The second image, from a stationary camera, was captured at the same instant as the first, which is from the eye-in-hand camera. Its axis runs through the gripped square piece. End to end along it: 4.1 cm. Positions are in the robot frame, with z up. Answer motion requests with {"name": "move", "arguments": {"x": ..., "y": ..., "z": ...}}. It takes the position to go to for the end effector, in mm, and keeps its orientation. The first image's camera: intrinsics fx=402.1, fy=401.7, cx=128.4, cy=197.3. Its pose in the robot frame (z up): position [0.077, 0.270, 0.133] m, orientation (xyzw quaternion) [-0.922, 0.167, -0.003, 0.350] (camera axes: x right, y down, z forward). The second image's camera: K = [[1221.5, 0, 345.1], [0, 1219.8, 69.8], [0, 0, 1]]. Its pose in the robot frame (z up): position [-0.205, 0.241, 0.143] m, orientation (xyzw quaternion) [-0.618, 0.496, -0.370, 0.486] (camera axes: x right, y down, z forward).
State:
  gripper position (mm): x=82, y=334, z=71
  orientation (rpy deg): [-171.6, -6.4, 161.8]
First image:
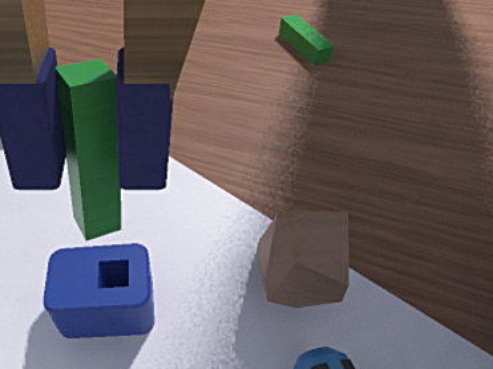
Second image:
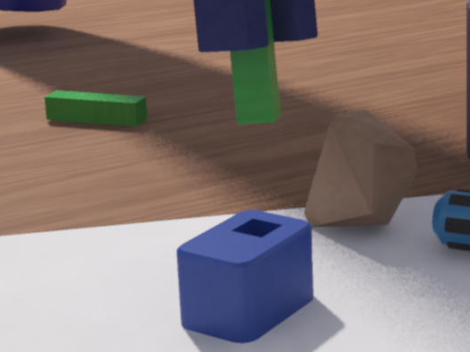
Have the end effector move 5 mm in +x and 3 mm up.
{"name": "move", "arguments": {"x": 87, "y": 334, "z": 74}}
